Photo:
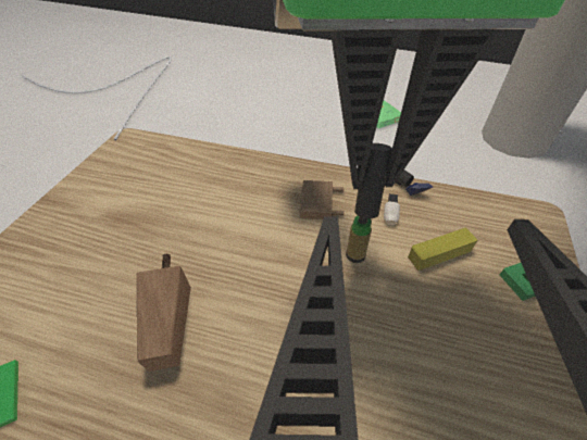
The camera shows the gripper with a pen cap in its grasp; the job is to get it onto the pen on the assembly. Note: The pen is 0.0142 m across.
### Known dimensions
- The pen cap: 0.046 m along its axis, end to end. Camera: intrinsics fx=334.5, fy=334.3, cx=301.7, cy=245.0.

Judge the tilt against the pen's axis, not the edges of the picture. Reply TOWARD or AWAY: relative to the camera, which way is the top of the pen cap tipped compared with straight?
AWAY

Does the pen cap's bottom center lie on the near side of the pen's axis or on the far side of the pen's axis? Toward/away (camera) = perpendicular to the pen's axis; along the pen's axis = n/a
near side

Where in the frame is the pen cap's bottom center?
(366, 213)

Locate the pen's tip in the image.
(363, 215)

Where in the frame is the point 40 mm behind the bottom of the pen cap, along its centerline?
(376, 155)

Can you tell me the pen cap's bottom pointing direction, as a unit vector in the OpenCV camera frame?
[-0.06, 0.85, 0.53]

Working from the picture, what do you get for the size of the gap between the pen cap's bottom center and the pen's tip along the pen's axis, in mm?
4.6 mm

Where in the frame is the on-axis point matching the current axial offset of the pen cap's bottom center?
(364, 210)

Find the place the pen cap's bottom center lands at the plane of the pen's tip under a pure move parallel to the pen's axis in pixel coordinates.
(365, 218)

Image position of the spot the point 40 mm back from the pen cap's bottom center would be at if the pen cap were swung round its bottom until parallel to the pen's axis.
(376, 165)
